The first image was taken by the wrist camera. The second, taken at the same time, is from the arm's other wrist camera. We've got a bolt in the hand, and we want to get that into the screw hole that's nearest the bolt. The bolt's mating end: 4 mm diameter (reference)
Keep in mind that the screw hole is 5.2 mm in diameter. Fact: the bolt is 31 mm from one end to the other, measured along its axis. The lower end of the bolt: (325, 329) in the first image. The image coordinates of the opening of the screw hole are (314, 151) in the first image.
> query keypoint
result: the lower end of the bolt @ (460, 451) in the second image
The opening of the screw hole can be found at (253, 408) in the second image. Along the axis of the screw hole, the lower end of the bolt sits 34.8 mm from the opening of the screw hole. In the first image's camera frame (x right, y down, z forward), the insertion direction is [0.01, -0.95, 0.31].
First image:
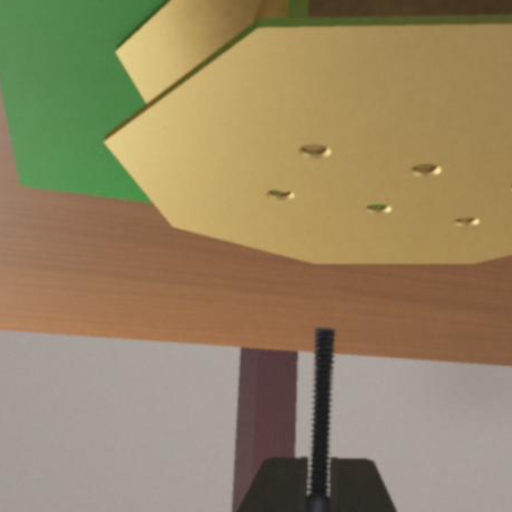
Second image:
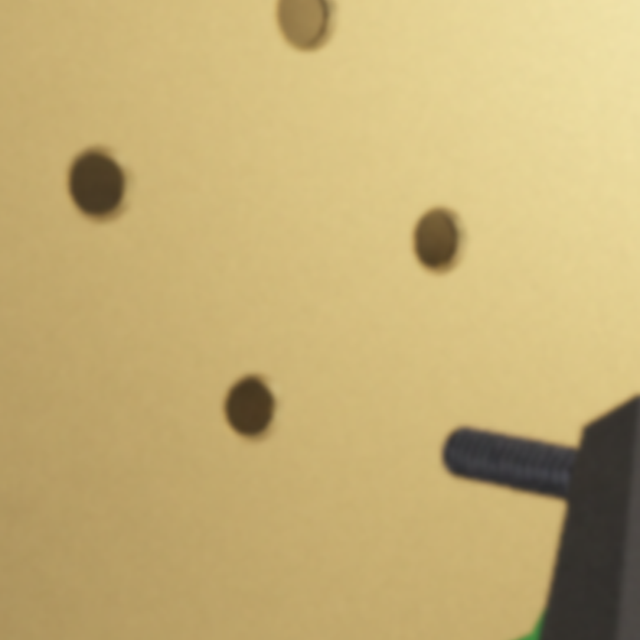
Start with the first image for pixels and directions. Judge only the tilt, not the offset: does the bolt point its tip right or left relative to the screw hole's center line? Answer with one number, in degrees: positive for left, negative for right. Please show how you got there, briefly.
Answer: Tip at (325, 329)
20 mm back along its center line: (320, 446)
If it were straight, that would be at (323, 446)
The difference has a component of 2.9 px left
At about 5.9 px/mm, that's 2.9 / 5.9 = 0.5 mm
Its rear end leans asin(0.5 / 20) = 1° that way, so its tip points right
Final answer: -1

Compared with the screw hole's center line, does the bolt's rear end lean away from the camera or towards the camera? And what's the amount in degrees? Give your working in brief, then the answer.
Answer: If it were straight, the bolt would be seen about 80° from end-on
It's seen about 82° from end-on
Its rear end leans 82 - 80 = 2° away from the camera, so its tip points towards the camera
Final answer: away, 2°

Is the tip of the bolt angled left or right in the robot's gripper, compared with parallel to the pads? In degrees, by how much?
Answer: right, 1°
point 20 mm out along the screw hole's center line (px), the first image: (312, 249)
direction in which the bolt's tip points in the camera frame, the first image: [0.04, -0.96, 0.27]
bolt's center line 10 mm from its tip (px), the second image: (548, 469)
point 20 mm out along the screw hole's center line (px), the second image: (375, 441)
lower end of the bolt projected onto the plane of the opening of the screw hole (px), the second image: (232, 392)
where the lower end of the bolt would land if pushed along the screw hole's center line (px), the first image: (327, 152)

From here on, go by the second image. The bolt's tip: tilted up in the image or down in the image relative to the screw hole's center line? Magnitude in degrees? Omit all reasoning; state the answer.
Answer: down, 2°
